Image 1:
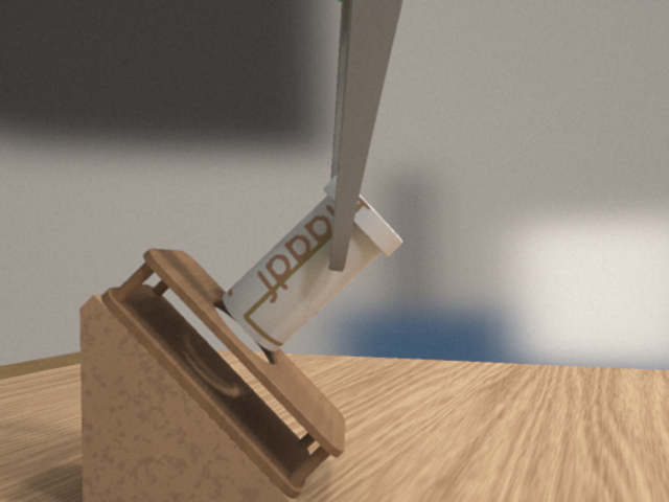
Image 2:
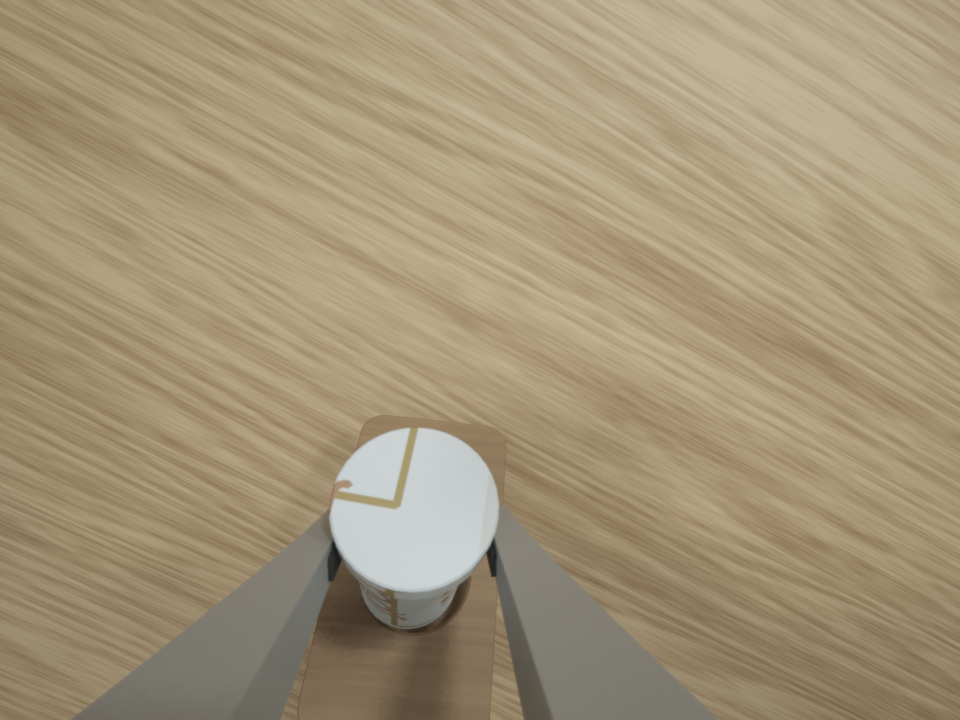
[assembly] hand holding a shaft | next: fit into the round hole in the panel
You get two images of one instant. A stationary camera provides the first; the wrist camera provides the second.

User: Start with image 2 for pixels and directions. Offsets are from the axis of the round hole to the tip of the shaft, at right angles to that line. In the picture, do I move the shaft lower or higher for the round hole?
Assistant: Move it higher in the picture.

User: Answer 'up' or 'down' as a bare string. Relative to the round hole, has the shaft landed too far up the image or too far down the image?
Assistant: down

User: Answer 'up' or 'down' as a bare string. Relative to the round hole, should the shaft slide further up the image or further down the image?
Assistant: up

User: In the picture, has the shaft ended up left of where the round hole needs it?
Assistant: Yes

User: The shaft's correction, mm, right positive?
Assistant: 2 mm

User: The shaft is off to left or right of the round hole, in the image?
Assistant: Left

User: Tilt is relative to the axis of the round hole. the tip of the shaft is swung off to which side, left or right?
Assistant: left

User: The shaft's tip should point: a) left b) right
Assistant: b

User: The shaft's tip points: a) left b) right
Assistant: a
